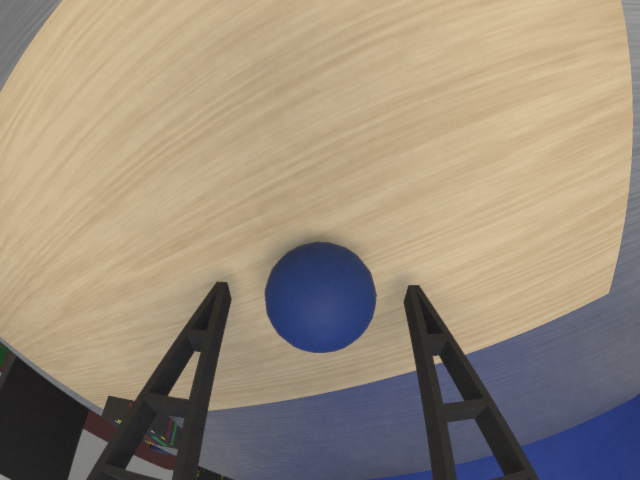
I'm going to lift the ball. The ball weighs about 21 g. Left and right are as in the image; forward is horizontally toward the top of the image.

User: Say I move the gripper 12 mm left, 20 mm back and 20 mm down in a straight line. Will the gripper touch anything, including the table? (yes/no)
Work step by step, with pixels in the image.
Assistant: Path of the gripper's tip: (317, 293) to (293, 289)
Height above the table: 12 mm to -8 mm
After 19 mm, a finger hits the table at (388, 283).
Answer: yes
